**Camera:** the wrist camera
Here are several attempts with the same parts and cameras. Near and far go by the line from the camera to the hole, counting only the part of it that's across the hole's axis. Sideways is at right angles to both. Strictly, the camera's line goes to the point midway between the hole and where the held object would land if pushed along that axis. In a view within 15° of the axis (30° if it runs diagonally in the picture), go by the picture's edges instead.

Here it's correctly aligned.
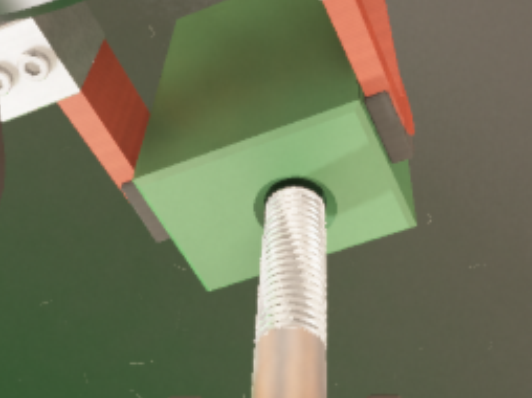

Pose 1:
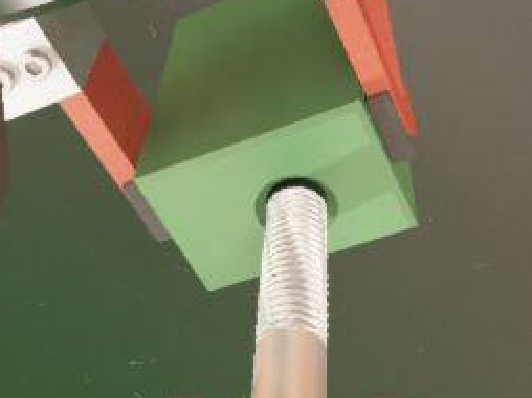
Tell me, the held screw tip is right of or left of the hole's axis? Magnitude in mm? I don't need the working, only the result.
Right, 0.1 mm

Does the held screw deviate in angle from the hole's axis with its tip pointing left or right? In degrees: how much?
Right, 0.2°

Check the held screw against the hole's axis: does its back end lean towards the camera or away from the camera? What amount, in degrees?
0.0°

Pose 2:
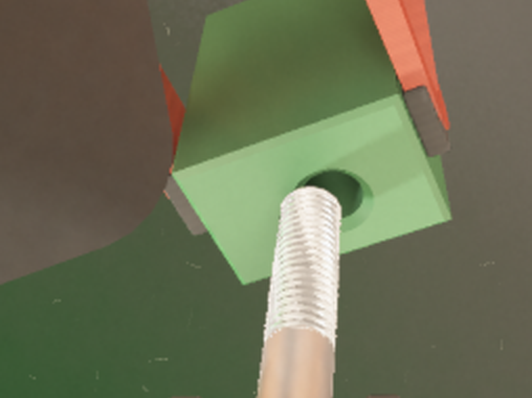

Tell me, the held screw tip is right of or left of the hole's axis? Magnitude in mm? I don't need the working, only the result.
Left, 4.3 mm

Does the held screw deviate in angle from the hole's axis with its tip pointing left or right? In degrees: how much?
Right, 2.6°

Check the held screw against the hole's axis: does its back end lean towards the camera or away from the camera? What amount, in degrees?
0.0°

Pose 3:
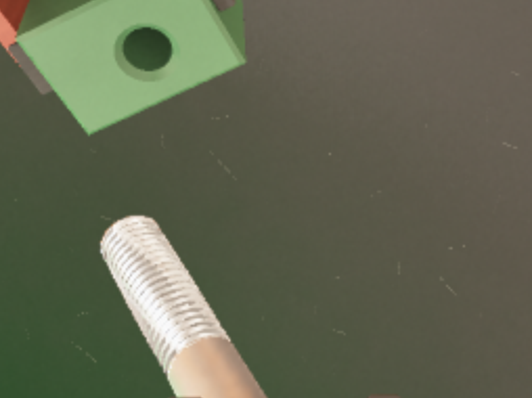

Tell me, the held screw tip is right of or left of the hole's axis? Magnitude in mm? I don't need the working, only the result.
Right, 1.2 mm

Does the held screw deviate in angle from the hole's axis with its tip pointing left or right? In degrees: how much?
Left, 21.6°

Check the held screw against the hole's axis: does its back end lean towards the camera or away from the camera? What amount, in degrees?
Towards, 7.1°

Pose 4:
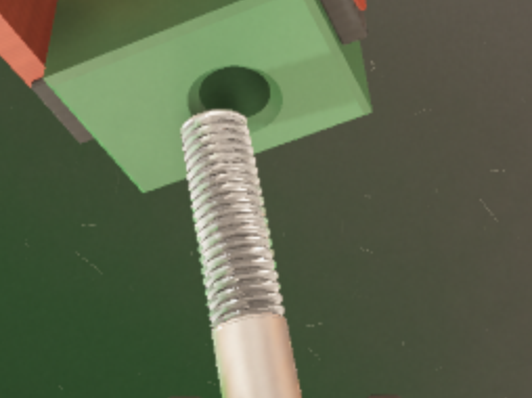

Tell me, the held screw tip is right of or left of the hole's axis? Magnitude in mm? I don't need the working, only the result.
Left, 3.7 mm

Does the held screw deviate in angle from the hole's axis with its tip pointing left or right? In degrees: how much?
Left, 8.0°

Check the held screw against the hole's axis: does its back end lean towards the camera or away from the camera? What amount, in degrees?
Away, 15.5°

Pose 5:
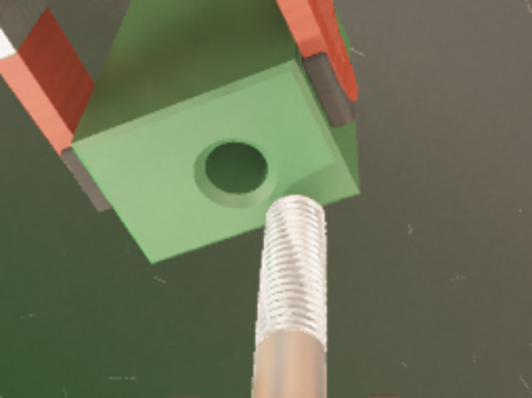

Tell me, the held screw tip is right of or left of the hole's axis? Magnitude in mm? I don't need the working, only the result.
Right, 12.4 mm

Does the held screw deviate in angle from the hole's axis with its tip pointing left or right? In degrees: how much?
0.0°

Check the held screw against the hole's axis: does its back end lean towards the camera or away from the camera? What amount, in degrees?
0.0°

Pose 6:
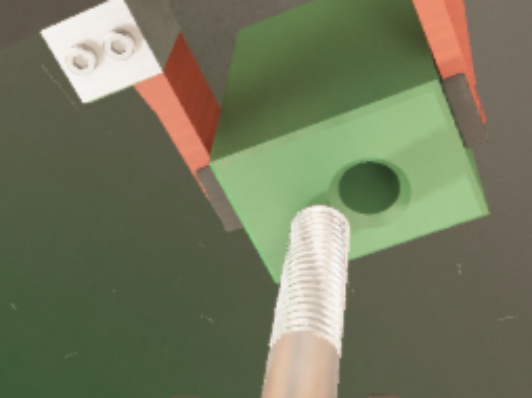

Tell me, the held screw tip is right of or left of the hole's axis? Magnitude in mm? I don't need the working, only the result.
Left, 9.9 mm

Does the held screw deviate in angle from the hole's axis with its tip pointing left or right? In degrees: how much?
Right, 3.8°

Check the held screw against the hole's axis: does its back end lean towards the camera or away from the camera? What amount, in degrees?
Away, 0.3°

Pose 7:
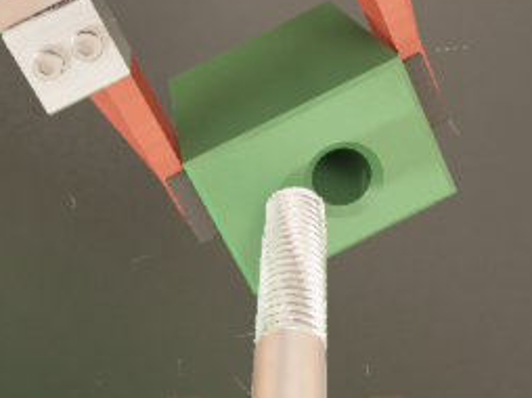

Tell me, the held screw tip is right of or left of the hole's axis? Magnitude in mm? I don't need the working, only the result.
Left, 11.2 mm

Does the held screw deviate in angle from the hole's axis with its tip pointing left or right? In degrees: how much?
Right, 17.2°

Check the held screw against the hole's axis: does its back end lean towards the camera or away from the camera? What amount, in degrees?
Away, 10.3°
